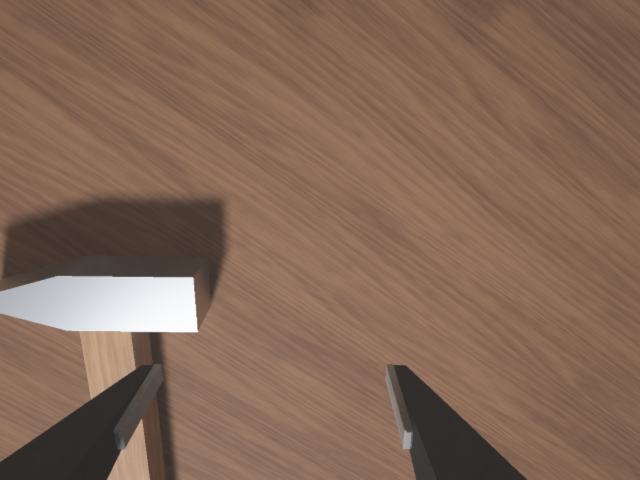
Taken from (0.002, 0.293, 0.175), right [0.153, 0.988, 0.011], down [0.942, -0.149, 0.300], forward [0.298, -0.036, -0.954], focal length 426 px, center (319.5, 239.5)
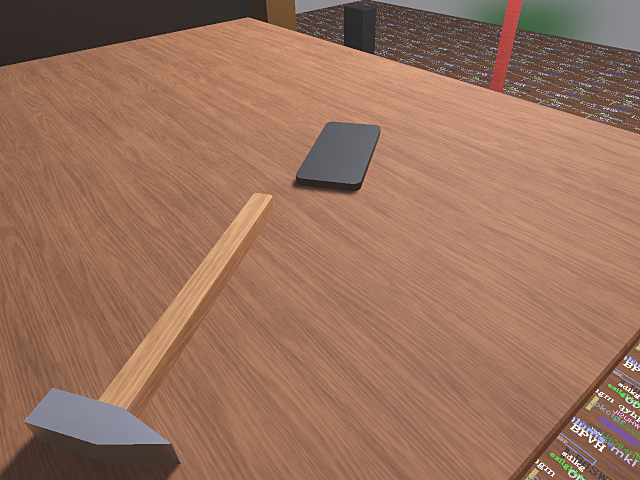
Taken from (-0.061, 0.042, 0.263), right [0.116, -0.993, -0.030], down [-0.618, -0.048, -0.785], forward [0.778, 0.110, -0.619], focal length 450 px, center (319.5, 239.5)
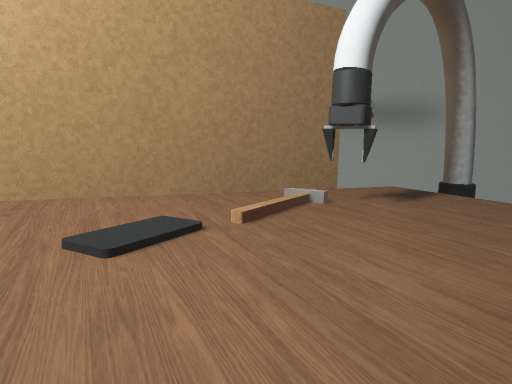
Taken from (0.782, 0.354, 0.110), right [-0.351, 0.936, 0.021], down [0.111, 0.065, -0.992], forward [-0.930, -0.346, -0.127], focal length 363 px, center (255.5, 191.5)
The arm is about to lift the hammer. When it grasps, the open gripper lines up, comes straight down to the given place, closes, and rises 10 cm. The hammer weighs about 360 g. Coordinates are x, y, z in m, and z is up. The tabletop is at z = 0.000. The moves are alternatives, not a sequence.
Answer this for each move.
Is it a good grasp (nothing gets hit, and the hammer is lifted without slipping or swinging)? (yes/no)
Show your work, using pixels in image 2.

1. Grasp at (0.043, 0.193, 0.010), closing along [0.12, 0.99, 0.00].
Open fingertips: (47, 454) and (133, 476)
Their height above the table: 0.010 m
Way in: clear.
Between the pads: nothing. They close 0.004 m to the side of it.
Answer: no

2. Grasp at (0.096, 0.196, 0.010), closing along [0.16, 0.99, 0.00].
Open fingertips: (91, 373) and (164, 392)
Their height above the table: 0.010 m
Way in: clear.
The fingers overlap it by 0.008 m from their tips.
Width at the pads: 0.020 m
Once gripped, the pads press on it head-on.
Weight: about 360 g
Center of mass: (118, 400), 0.013 m horizontally from the middle of where it's gripped
The pads can hold that.
Answer: yes

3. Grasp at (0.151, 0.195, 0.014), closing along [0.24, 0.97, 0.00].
Open fingertips: (128, 308) and (191, 326)
Their height above the table: 0.014 m
Way in: clear.
The fingers overlap it by 0.004 m from their tips.
Width at the pads: 0.022 m
Once gripped, the pads press on it about 10° from head-on.
Weight: about 360 g
Center of mass: (118, 400), 0.066 m horizontally from the middle of where it's gripped
That's more twist than the pads can resist.
Answer: no
